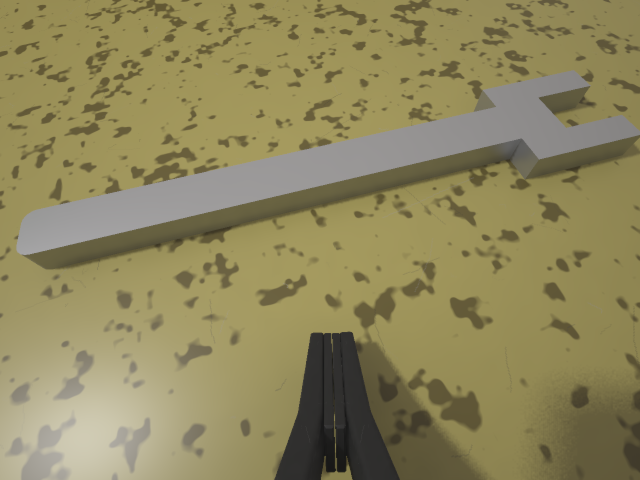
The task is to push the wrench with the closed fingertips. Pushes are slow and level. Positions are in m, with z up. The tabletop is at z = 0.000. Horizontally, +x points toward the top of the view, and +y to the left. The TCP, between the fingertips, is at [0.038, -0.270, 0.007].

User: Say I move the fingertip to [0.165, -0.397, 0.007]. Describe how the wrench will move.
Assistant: It slides, and turns counterclockwise by about 15° (seen from above).
